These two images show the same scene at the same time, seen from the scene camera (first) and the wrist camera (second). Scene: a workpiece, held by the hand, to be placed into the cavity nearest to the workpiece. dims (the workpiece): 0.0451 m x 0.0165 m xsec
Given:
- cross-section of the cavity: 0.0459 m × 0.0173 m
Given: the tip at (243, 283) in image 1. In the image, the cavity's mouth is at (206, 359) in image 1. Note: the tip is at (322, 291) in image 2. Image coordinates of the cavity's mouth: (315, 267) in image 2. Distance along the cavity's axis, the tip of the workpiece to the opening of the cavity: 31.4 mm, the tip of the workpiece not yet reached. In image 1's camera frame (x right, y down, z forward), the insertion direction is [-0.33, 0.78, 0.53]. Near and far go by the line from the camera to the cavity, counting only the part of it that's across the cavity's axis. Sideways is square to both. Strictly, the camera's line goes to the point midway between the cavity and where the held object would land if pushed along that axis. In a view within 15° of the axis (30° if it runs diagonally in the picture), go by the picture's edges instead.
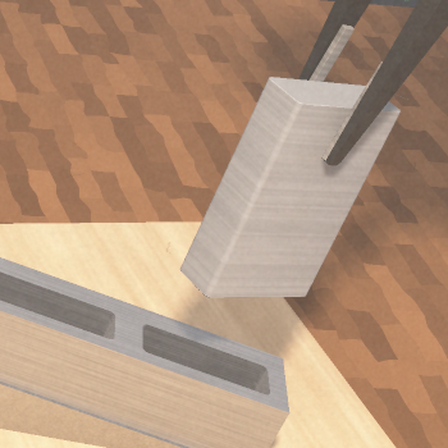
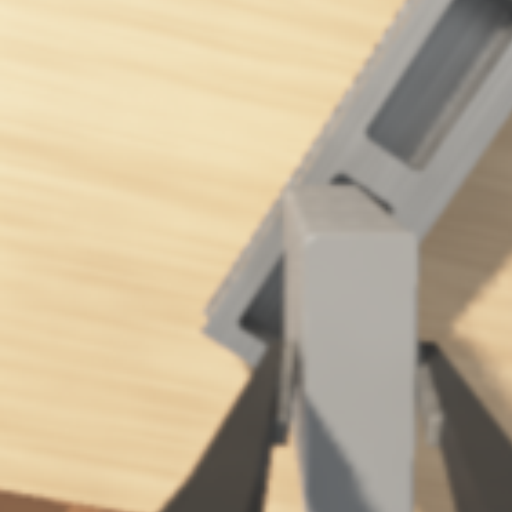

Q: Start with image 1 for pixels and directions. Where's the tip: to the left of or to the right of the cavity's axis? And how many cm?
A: left, 0.1 cm

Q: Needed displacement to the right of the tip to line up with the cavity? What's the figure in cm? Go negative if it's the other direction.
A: 0.1

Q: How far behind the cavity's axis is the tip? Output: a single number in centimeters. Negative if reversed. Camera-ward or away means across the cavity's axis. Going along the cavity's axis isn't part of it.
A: 0.1

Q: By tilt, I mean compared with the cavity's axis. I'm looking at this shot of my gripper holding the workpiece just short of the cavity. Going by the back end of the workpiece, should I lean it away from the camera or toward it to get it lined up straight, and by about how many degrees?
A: Toward the camera, 2.7°

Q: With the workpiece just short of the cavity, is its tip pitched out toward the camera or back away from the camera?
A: Out toward the camera

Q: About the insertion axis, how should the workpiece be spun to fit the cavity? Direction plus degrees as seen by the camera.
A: CW 34.1°

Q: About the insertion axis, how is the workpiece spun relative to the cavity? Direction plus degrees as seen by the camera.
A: CCW 34.1°

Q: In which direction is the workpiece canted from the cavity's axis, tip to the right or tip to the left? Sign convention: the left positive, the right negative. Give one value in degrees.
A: -1.9

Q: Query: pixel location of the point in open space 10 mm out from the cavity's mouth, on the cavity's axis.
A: (218, 336)

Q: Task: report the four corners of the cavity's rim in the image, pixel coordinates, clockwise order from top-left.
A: (142, 322), (267, 367), (270, 396), (142, 350)

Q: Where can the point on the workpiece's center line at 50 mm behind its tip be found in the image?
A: (307, 151)

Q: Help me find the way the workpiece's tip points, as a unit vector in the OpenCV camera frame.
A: [-0.32, 0.81, 0.48]

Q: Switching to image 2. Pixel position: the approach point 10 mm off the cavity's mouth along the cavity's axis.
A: (315, 274)

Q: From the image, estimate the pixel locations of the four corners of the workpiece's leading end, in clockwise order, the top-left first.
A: (283, 185), (361, 185), (360, 390), (285, 392)

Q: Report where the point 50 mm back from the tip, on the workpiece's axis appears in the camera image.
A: (346, 351)

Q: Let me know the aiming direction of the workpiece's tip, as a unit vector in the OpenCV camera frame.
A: [-0.09, -0.24, 0.97]

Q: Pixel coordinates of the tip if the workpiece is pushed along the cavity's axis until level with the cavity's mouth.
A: (320, 267)

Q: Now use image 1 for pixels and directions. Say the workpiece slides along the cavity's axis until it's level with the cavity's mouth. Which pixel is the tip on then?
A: (203, 356)
